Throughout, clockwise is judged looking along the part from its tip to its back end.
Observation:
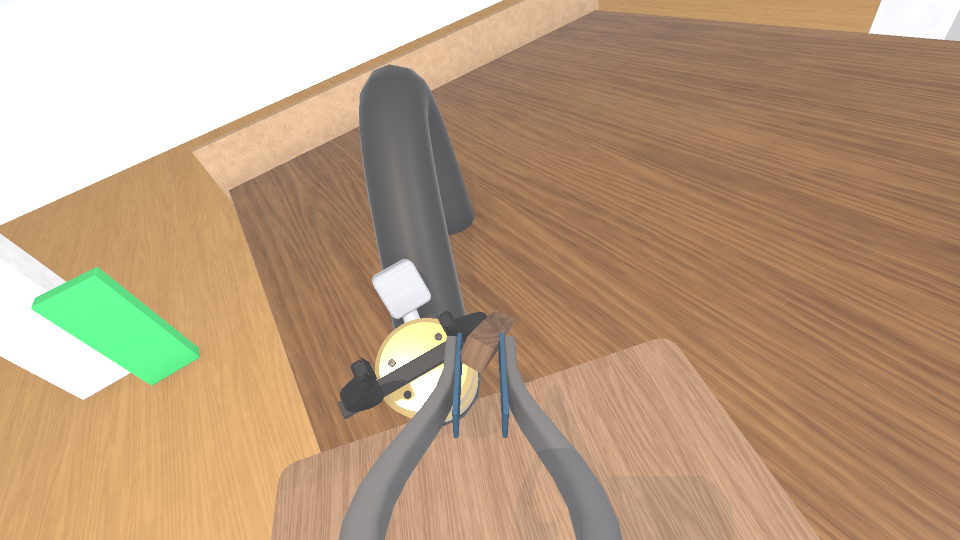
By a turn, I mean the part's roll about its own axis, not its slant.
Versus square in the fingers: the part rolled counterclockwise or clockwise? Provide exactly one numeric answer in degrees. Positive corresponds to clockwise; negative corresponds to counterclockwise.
-24
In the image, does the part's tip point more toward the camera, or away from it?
Away
